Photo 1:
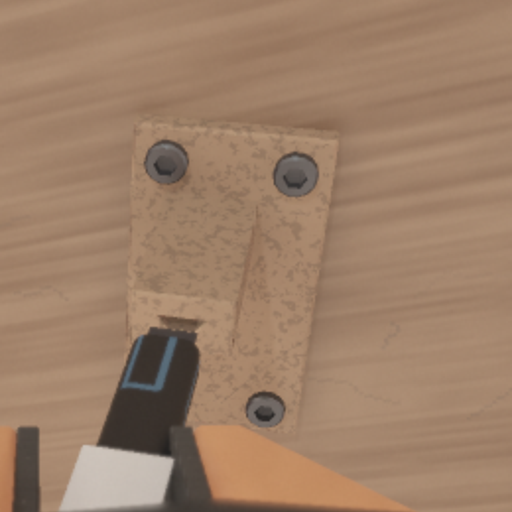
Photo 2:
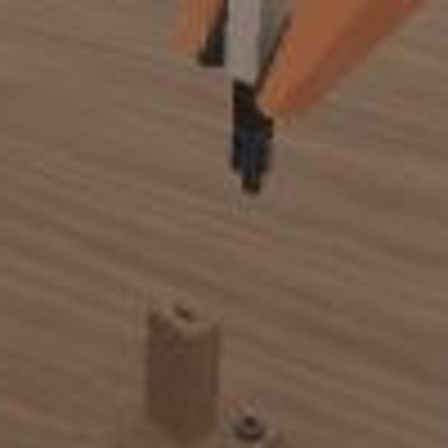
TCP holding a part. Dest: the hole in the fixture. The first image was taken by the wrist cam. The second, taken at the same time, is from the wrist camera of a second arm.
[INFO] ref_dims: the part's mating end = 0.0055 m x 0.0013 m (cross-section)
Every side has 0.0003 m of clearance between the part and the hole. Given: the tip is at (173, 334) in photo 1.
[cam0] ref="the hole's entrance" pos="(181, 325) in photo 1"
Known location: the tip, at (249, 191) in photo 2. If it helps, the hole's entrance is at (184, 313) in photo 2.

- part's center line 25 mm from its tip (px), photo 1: (130, 472)
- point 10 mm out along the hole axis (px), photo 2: (186, 274)
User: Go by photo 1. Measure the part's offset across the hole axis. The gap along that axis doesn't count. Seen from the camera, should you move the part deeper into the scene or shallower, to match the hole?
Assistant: Deeper
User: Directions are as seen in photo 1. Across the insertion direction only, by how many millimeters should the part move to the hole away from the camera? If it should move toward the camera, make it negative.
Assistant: +15 mm
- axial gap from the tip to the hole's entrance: 26 mm
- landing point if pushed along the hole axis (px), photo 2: (242, 292)
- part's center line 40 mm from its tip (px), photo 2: (258, 12)
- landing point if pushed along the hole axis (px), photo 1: (203, 227)
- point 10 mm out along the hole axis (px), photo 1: (170, 365)
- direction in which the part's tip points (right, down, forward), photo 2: [-0.03, 0.88, 0.47]
